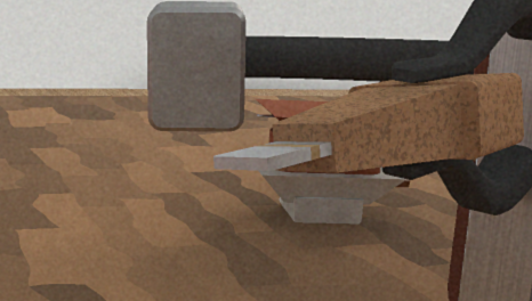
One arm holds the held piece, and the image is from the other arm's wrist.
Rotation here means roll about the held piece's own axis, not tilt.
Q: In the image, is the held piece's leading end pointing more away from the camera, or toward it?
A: toward

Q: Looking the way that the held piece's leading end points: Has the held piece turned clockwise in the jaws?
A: yes
